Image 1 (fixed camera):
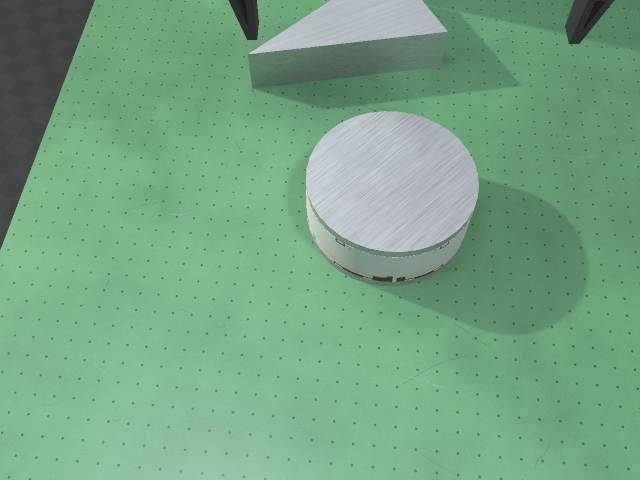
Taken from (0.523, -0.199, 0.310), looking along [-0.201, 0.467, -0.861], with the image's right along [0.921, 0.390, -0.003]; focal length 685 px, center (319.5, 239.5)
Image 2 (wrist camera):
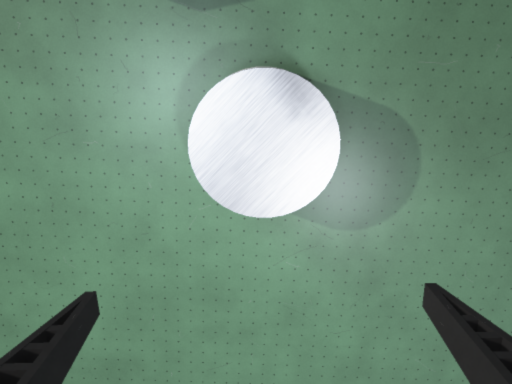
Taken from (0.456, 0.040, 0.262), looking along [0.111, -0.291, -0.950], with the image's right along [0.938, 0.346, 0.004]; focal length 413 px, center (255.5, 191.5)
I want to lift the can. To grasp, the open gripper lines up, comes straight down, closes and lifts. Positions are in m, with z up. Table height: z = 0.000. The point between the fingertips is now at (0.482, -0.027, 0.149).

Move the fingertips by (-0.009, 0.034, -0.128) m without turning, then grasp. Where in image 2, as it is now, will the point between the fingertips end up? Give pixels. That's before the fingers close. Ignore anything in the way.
(263, 123)

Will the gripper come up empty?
No.

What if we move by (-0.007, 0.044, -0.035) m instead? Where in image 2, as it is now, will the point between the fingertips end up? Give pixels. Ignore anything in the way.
(283, 138)

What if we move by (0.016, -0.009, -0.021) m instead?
(291, 299)

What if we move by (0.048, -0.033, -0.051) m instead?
(329, 325)

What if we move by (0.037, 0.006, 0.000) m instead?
(376, 318)

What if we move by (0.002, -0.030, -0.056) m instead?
(239, 285)

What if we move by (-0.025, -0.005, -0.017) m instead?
(186, 262)
